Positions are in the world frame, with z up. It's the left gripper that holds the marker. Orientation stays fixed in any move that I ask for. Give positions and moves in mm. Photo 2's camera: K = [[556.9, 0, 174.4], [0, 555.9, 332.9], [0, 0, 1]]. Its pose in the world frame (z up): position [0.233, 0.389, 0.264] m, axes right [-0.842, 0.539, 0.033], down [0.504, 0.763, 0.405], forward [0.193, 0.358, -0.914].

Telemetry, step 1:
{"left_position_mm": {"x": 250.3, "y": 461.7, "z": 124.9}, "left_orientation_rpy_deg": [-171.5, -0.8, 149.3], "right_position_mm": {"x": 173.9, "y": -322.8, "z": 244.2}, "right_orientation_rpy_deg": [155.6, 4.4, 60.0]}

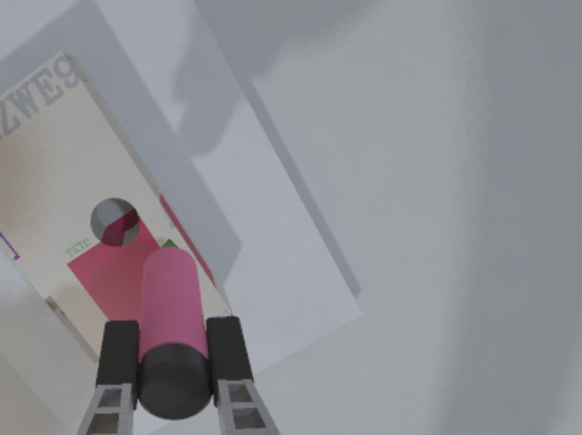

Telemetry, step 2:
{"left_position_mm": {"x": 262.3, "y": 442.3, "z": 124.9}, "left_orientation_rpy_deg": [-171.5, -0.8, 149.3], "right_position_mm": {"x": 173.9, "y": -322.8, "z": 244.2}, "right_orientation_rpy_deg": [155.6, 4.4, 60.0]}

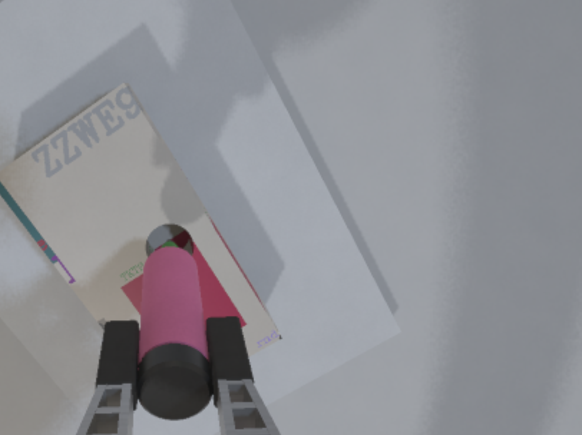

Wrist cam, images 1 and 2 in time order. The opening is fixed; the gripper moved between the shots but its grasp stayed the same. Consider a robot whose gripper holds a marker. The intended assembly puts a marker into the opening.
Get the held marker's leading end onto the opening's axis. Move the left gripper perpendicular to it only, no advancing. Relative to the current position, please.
{"x": 2.1, "y": 4.0, "z": 0.0}
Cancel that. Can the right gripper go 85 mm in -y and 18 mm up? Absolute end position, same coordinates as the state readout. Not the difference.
{"x": 173.9, "y": -407.8, "z": 262.2}
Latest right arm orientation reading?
[155.6, 4.4, 60.0]
